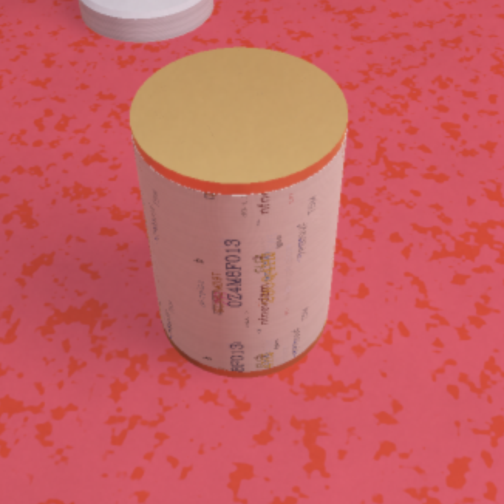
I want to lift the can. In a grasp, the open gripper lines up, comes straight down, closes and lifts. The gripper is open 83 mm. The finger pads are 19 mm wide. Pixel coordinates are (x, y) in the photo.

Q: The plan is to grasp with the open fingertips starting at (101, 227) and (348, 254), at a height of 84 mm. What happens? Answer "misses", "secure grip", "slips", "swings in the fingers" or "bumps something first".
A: slips
